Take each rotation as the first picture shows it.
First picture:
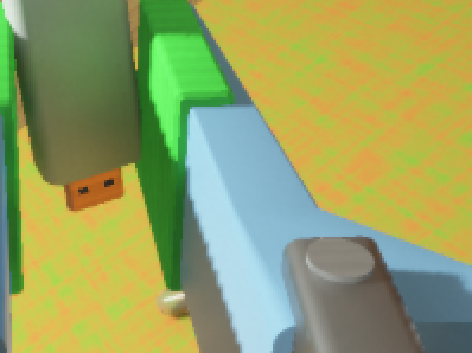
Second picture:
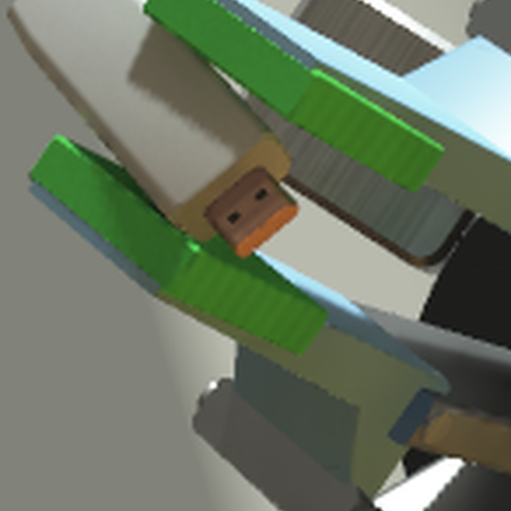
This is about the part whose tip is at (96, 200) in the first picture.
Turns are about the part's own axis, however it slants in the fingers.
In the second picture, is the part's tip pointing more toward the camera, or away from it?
toward
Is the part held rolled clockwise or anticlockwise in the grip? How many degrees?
15 degrees anticlockwise
